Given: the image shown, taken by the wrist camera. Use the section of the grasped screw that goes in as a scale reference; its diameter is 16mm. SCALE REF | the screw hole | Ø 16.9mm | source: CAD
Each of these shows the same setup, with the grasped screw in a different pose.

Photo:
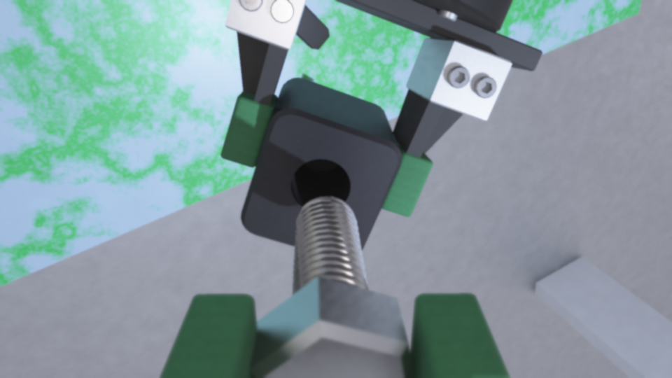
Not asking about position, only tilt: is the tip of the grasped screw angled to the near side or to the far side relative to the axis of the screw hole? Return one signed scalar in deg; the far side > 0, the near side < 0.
0
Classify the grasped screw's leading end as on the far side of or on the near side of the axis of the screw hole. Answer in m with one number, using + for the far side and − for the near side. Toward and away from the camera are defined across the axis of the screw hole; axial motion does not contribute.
0.0047
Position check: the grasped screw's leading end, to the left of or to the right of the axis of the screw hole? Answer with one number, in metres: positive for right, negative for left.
0.0015
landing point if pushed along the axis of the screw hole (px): (326, 201)
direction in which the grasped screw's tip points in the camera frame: [-0.05, -0.42, 0.90]
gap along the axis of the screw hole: 0.0118 m

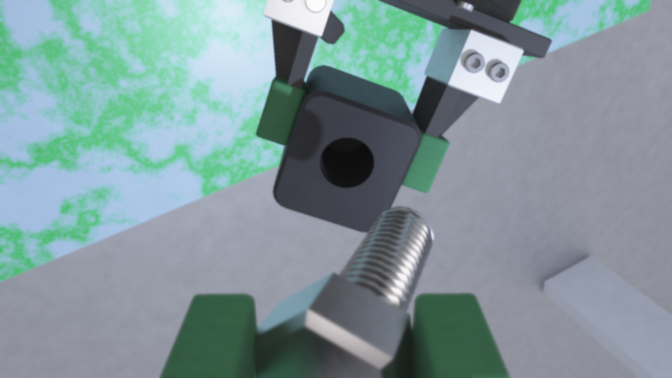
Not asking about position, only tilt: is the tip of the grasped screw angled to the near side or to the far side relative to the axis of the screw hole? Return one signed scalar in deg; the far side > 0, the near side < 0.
7
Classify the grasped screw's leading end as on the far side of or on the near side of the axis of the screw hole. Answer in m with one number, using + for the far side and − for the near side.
0.0098
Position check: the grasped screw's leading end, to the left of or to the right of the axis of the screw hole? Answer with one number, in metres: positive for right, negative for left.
0.0127
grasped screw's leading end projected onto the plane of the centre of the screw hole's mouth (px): (391, 184)
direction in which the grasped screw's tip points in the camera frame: [0.36, -0.36, 0.86]
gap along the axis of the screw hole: 0.0296 m

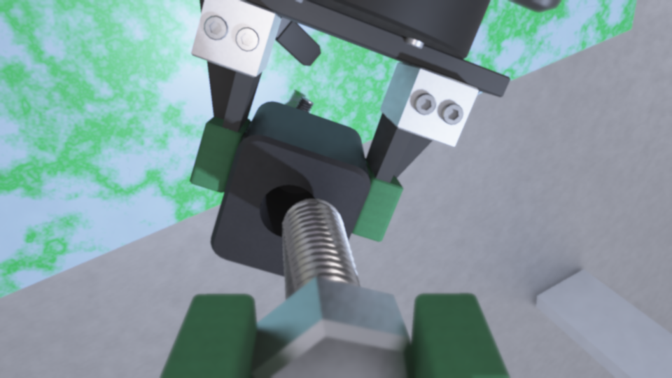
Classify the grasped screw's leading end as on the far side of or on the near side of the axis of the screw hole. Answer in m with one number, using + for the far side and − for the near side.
-0.0017
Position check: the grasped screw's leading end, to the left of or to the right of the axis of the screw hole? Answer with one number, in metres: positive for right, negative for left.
0.0064
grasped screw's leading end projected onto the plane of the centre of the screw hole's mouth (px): (313, 209)
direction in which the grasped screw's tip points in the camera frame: [-0.12, -0.41, 0.90]
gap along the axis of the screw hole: 0.0090 m

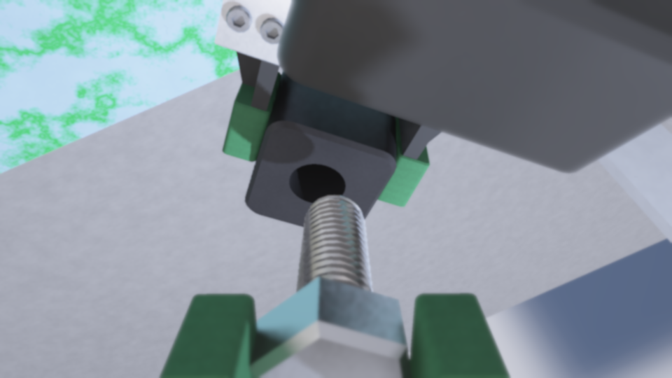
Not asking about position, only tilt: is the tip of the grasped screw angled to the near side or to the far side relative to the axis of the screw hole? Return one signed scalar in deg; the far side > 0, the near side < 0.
21
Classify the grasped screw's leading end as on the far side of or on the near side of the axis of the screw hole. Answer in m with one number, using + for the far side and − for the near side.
-0.0050
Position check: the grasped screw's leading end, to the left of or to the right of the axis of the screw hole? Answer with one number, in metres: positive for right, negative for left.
0.0060
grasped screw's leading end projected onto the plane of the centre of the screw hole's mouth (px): (339, 175)
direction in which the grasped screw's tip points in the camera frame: [0.00, -0.43, 0.90]
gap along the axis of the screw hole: 0.0170 m

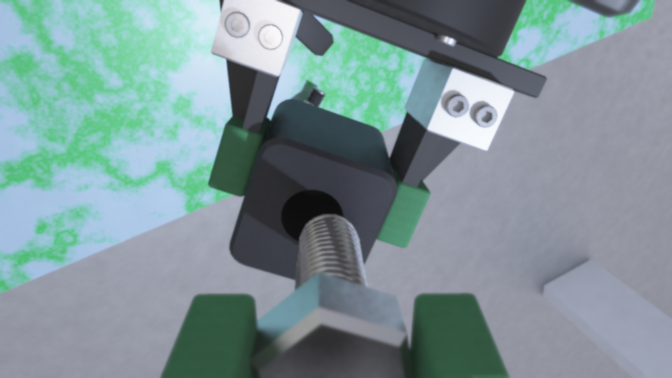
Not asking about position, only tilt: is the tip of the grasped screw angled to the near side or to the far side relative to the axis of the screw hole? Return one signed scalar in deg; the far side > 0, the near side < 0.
7
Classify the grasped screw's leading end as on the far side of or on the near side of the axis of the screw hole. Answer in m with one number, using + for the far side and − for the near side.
0.0049
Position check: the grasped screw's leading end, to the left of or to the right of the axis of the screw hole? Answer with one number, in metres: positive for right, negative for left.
0.0048
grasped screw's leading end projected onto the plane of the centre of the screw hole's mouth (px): (329, 234)
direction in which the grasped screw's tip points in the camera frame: [-0.03, -0.31, 0.95]
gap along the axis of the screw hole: 0.0031 m

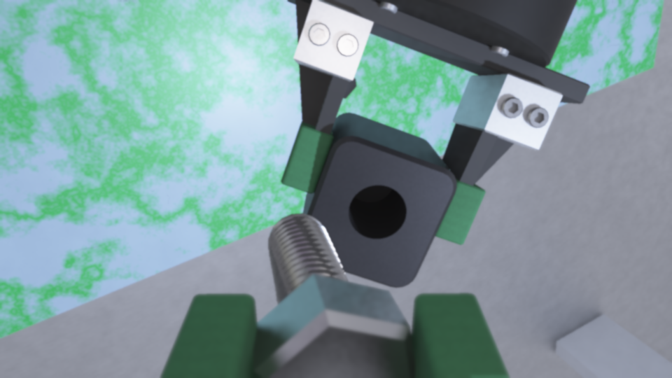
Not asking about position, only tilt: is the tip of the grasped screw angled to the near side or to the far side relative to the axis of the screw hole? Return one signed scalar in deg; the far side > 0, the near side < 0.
0
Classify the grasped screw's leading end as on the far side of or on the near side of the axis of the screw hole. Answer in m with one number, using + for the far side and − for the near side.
0.0024
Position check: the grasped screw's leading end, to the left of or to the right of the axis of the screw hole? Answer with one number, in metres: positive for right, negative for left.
-0.0223
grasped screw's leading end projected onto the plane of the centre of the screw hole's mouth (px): (300, 220)
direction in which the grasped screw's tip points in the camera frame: [-0.20, -0.32, 0.93]
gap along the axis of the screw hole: 0.0130 m

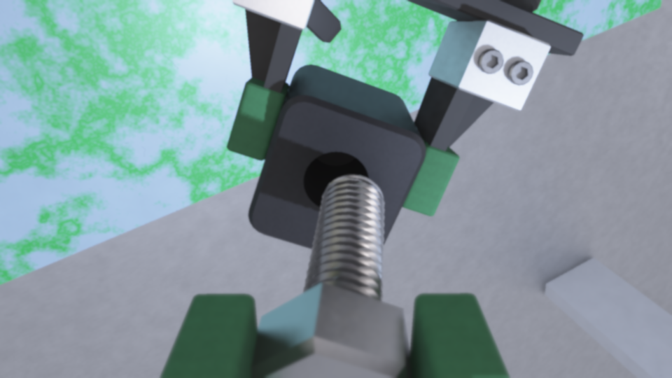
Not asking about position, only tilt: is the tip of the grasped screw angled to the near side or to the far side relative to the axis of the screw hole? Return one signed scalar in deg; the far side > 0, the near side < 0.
-8
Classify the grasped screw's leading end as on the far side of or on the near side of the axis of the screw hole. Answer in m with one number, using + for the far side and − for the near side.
0.0040
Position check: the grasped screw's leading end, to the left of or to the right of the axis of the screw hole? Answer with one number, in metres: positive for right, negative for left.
0.0042
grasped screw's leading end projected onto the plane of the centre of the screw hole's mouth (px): (353, 195)
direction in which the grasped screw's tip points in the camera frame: [0.09, -0.56, 0.83]
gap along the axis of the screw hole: 0.0020 m
